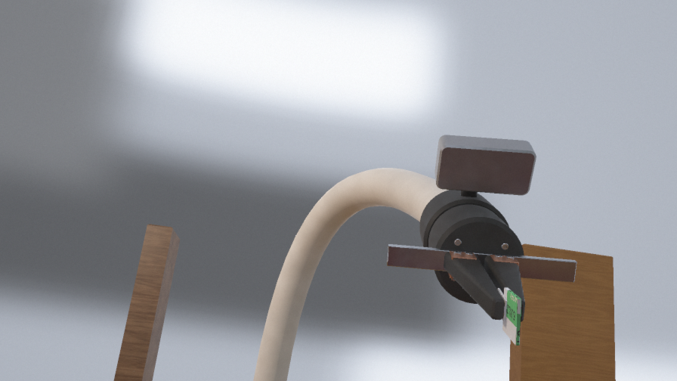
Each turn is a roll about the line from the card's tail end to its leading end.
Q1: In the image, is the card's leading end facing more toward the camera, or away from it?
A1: toward
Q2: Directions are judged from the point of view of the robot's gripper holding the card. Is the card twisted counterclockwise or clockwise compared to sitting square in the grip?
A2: clockwise
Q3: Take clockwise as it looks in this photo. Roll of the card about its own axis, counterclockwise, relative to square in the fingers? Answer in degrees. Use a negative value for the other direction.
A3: 3
